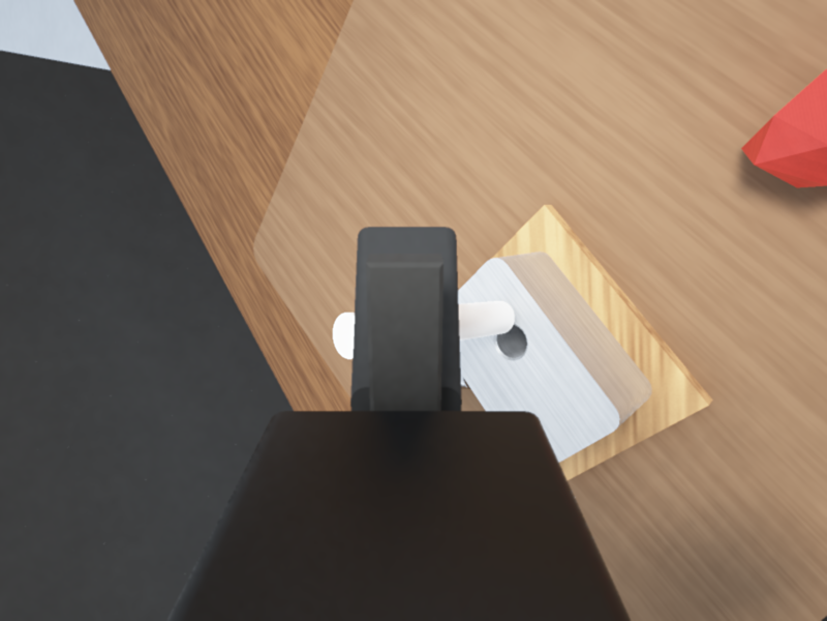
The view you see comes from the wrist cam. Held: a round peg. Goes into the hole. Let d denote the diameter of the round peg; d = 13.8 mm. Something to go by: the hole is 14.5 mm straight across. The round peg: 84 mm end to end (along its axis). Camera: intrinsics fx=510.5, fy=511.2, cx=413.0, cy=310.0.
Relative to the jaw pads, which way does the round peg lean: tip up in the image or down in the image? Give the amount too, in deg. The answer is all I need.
Down, 10°
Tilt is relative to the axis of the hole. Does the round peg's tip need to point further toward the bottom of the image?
No
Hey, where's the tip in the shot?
[500, 317]
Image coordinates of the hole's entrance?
[510, 341]
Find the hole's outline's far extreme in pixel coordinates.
[496, 346]
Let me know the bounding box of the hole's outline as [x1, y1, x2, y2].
[495, 324, 525, 358]
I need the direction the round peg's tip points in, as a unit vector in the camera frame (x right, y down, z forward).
[0.67, -0.06, 0.74]
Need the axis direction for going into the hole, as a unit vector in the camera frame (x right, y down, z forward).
[0.65, -0.15, 0.75]
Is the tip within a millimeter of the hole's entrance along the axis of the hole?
Yes
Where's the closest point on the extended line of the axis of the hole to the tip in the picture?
[509, 342]
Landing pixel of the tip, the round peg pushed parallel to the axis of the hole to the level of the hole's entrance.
[501, 316]
